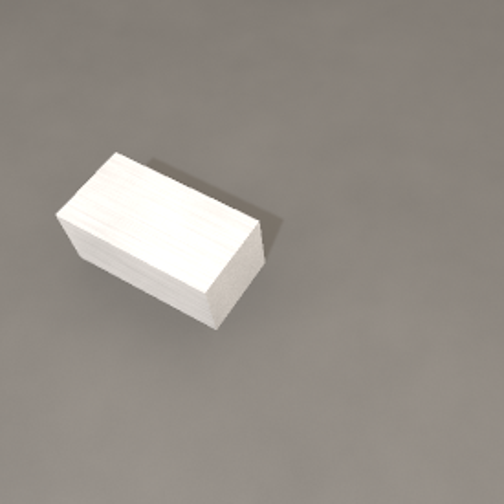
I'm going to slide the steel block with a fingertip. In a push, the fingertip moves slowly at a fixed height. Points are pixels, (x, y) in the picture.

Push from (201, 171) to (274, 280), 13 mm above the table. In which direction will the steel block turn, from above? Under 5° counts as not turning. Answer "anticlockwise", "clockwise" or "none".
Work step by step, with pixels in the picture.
In the picture, it goes mostly down.
The center of mass is at (165, 240).
The push's line passes right of the center of mass.
Pushing down, right of the center of mass, turns it clockwise.
Answer: clockwise
